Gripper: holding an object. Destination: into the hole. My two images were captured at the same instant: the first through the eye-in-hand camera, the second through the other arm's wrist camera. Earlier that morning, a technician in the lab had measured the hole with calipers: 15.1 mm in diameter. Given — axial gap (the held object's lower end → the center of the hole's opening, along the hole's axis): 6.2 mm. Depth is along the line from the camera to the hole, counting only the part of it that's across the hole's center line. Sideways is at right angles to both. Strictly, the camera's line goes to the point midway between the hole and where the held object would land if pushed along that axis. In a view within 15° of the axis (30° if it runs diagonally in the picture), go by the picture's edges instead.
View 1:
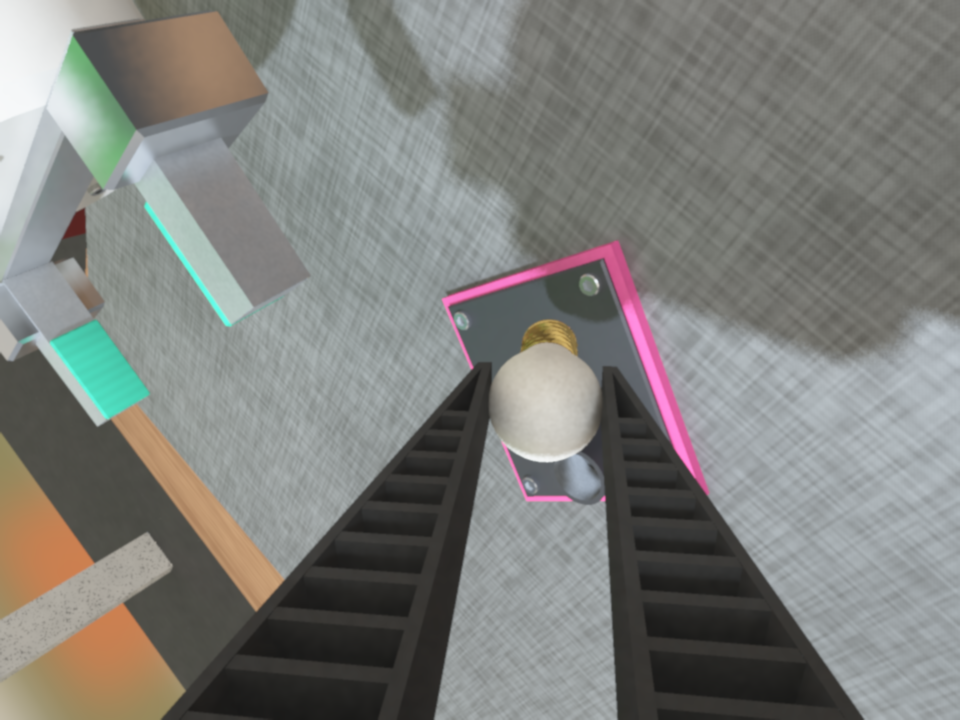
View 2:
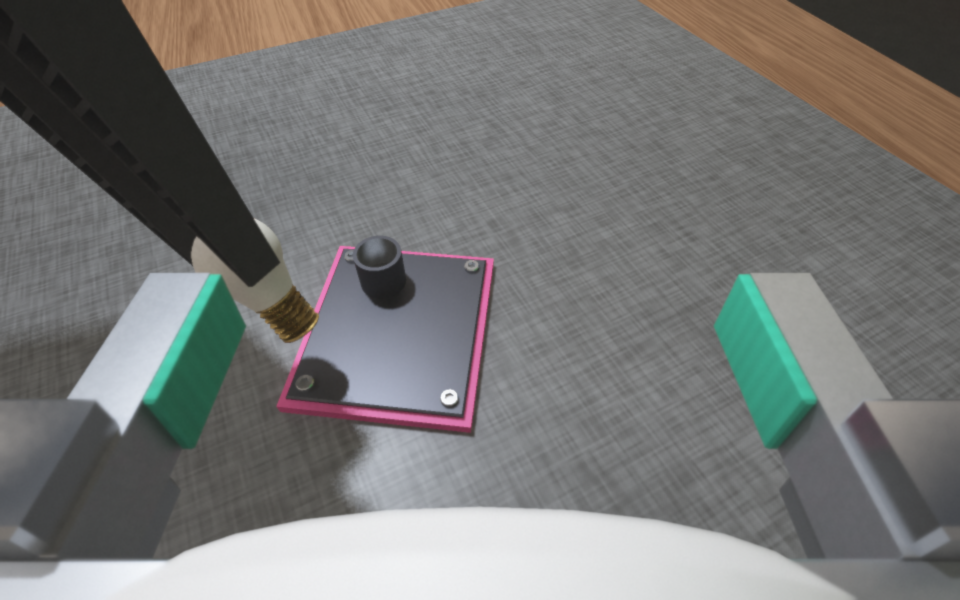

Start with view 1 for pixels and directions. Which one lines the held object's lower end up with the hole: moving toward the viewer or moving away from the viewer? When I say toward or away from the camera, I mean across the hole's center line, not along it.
Away
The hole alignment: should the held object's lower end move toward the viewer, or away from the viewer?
Away
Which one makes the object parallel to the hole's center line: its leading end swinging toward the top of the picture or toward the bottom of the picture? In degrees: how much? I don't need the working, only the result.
Down, 23 degrees
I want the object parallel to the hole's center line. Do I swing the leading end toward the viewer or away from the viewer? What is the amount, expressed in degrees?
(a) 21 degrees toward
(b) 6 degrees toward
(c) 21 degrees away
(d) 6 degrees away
a
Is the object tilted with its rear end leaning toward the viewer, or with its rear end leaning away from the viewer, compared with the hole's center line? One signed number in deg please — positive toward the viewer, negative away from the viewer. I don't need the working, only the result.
21
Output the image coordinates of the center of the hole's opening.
(576, 476)
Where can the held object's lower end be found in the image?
(549, 343)
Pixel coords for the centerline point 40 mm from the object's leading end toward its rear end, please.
(543, 432)
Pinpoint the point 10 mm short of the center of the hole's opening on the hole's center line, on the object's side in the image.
(557, 495)
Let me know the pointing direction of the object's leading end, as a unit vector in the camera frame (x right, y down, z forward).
[0.12, -0.46, 0.88]
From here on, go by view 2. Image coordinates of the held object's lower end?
(301, 328)
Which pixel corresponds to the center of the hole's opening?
(376, 252)
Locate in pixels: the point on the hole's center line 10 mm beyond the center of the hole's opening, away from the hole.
(372, 233)
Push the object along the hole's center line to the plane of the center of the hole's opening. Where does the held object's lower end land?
(306, 339)
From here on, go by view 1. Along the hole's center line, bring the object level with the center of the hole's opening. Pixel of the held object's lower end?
(562, 334)
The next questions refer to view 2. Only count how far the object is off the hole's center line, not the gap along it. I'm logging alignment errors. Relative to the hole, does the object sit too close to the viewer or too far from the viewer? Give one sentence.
It sits too close to the viewer.
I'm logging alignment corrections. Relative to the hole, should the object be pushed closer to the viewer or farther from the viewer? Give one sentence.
It should be pushed farther from the viewer.
